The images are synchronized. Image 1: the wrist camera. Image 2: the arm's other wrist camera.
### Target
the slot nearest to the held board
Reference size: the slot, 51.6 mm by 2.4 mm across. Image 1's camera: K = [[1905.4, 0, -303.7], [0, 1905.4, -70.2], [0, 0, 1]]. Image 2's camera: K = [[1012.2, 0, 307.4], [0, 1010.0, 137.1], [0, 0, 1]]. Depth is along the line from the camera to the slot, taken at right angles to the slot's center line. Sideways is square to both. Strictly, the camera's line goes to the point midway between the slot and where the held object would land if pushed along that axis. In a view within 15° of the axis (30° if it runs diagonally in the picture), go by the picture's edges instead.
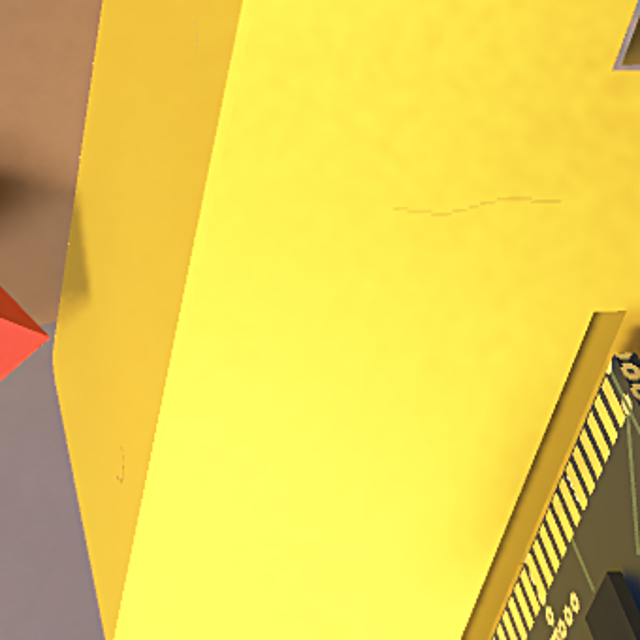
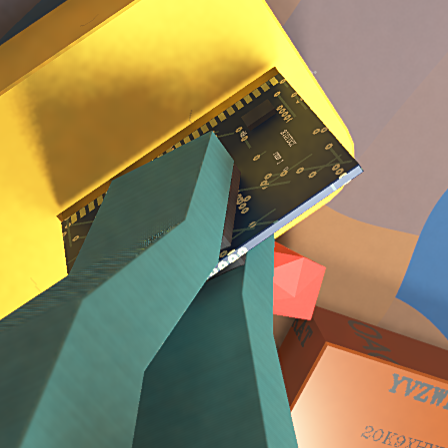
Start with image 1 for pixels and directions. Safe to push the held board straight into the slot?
Yes. It's lined up and straight, so slide it straight in.
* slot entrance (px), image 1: (522, 521)
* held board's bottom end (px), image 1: (535, 556)
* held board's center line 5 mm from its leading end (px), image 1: (557, 613)
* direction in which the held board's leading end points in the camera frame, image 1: [-0.01, -0.62, 0.78]
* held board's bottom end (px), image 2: (173, 149)
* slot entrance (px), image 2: (169, 145)
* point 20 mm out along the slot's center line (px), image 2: (185, 184)
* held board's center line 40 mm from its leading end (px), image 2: (211, 239)
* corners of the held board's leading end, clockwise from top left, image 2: (63, 220), (277, 73), (281, 80), (68, 226)
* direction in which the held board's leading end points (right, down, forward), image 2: [-0.27, -0.34, 0.90]
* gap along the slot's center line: 3.0 mm
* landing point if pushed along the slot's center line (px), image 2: (170, 144)
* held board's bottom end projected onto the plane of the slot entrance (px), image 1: (521, 523)
